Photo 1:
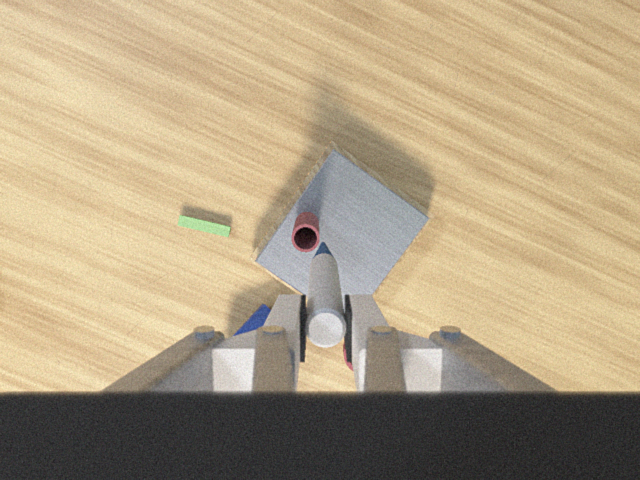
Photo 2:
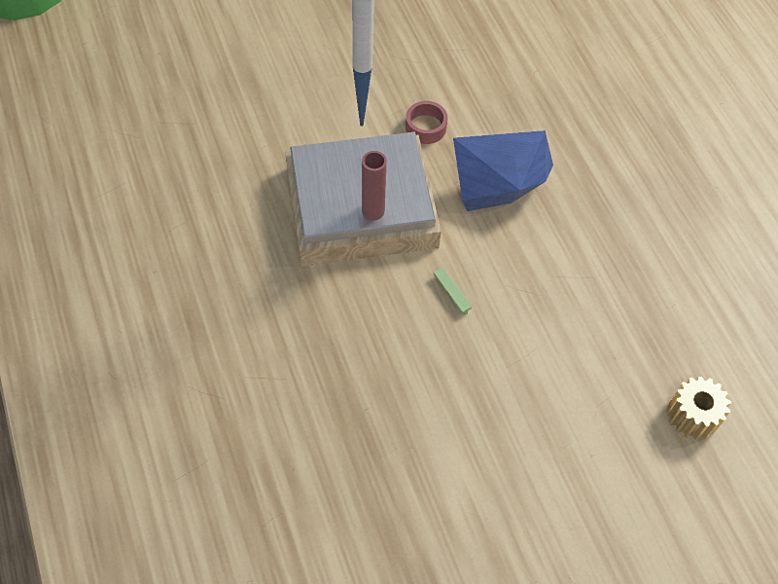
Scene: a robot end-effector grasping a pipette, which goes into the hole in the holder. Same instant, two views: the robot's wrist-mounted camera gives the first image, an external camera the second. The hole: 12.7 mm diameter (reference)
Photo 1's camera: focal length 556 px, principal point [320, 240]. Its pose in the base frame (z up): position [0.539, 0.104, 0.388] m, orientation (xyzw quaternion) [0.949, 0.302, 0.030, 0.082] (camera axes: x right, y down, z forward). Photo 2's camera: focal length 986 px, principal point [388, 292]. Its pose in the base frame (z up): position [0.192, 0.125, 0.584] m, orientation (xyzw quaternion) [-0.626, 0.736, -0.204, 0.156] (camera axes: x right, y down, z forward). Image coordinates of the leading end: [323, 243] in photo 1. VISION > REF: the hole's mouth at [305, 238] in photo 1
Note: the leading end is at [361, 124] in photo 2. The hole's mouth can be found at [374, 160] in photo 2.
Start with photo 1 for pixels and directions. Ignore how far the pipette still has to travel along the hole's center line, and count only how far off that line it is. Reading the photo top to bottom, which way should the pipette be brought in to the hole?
Toward the bottom
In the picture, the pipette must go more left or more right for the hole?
More left
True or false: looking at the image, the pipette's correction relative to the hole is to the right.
False
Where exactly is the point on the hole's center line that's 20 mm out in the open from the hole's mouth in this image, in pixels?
[304, 244]
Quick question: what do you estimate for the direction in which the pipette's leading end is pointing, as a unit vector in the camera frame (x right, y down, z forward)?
[0.00, -0.17, 0.98]
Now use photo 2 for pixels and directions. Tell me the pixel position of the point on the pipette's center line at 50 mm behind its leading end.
[362, 68]
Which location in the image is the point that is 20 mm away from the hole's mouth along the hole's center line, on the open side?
[374, 140]
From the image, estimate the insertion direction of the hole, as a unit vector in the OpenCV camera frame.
[-0.03, 0.50, 0.87]
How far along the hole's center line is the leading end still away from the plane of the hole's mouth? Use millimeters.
28.5 mm
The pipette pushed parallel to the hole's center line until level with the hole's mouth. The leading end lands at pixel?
[361, 153]
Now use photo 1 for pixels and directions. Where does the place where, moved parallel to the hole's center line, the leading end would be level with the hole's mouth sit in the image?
[322, 234]
